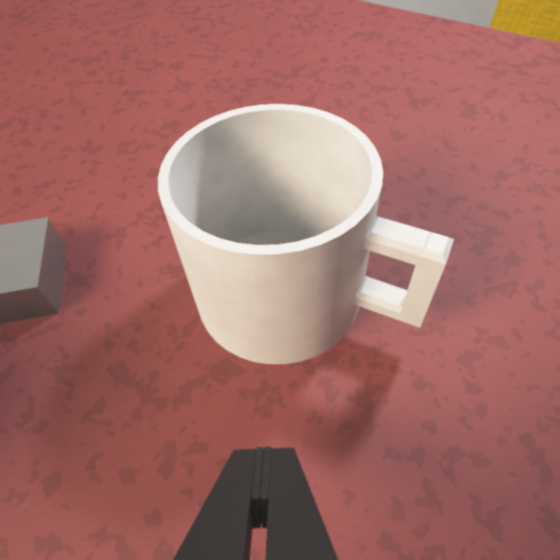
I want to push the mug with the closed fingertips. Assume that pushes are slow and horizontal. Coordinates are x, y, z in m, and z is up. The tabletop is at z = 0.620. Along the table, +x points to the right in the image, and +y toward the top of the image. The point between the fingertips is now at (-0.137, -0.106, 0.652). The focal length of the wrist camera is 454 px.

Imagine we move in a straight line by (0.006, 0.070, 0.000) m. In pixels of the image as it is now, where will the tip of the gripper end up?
(283, 281)

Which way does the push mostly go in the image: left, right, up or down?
up

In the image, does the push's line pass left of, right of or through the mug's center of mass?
Through it

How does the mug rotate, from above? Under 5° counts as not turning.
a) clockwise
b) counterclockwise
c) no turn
c

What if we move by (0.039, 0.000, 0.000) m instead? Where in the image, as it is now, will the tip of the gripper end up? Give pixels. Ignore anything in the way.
(387, 458)

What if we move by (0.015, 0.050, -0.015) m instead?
(305, 342)

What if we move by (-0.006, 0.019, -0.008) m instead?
(251, 410)

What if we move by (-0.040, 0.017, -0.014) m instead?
(160, 424)

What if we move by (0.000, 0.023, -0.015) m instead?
(268, 407)
